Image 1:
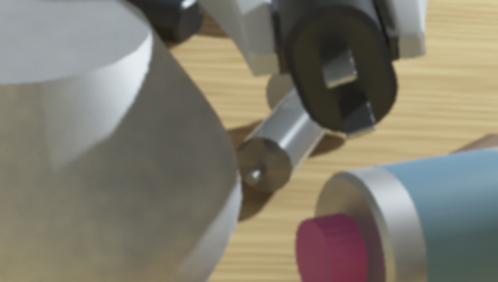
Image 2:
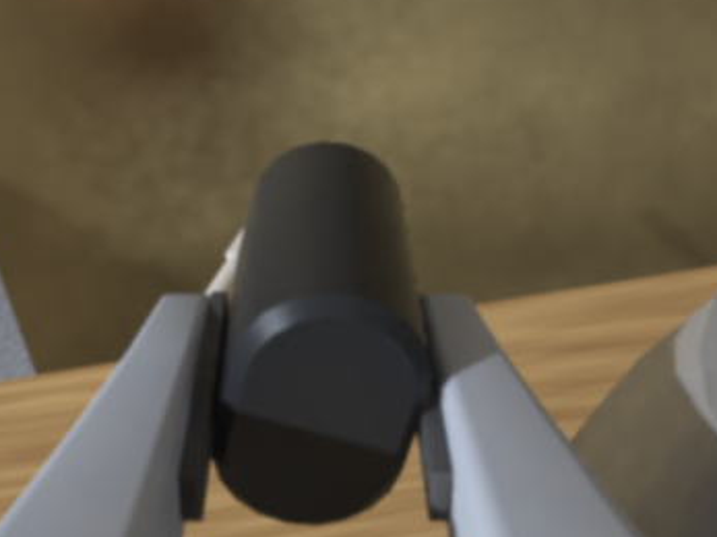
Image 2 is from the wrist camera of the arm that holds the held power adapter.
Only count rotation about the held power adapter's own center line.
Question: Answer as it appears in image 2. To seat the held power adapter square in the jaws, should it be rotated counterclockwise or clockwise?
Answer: counterclockwise
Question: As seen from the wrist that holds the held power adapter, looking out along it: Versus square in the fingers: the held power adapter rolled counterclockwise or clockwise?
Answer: clockwise
